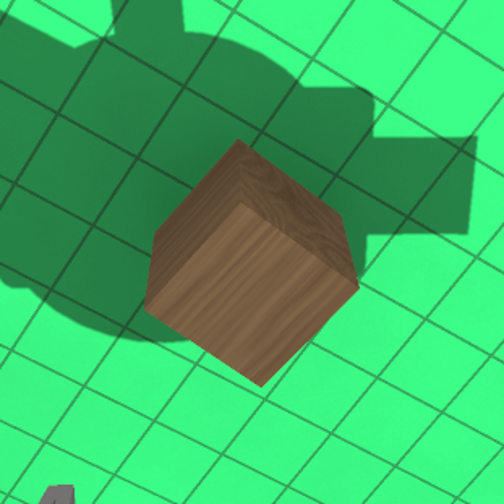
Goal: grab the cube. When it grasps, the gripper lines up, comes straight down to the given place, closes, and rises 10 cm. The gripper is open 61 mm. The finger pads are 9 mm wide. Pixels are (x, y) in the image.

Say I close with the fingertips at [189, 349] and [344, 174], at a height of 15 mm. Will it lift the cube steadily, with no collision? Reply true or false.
true
